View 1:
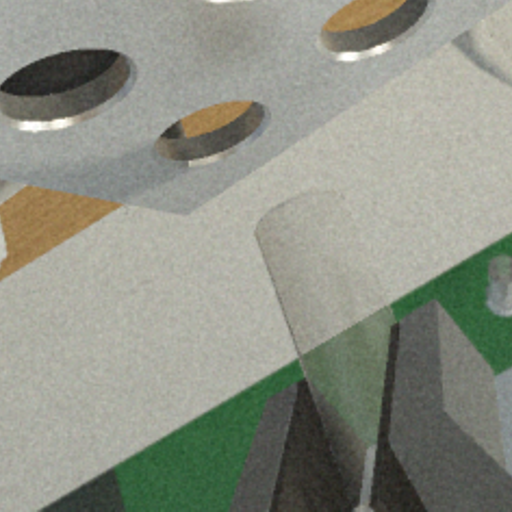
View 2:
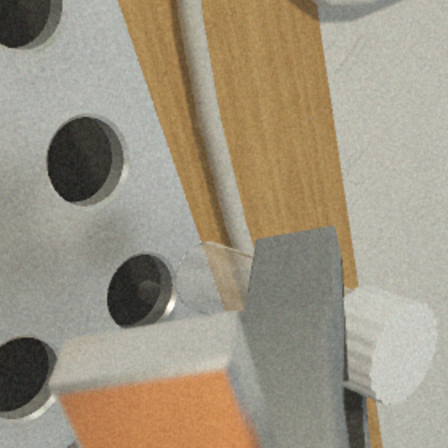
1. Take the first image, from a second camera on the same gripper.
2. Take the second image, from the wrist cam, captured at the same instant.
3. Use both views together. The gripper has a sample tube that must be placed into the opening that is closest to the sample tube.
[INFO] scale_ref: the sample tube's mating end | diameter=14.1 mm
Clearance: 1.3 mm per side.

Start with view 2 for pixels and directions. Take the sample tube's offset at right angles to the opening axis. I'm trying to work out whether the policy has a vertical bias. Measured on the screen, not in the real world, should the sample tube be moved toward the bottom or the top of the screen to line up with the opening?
Bottom

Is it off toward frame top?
Yes

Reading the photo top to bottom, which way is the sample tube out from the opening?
Toward the top
